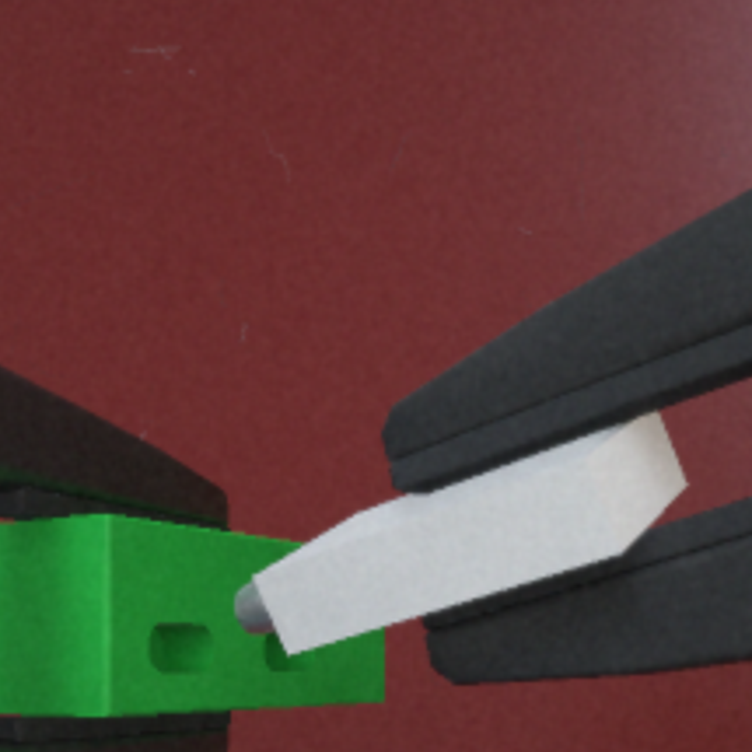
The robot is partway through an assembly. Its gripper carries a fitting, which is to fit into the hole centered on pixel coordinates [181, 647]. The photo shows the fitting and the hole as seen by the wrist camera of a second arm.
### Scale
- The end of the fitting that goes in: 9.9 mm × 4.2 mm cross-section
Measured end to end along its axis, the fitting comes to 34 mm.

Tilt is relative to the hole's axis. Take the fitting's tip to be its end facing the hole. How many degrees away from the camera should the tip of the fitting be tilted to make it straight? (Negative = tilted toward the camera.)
-7°
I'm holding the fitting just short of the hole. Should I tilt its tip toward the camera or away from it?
Toward the camera.
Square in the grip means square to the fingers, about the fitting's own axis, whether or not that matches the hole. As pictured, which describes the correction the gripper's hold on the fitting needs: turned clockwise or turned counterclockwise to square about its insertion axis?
It needs to be turned clockwise.
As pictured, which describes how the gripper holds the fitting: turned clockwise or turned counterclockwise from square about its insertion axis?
It's held turned counterclockwise from square.
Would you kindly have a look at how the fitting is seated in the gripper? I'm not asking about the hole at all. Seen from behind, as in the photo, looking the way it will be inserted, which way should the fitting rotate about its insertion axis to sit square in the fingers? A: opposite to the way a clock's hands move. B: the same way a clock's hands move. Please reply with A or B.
B
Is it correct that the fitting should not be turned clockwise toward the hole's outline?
No
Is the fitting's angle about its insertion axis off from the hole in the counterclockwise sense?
Yes.
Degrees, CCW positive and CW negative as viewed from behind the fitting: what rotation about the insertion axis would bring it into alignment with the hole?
-22°
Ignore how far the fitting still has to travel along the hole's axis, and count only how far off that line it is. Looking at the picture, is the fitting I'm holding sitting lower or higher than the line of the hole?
higher
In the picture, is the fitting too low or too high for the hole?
It's too high in the picture.
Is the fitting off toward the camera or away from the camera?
toward the camera
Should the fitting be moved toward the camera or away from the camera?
away from the camera
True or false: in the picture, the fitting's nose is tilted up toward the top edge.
False
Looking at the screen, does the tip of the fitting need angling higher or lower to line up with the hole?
Higher
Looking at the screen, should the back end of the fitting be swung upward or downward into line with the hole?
downward
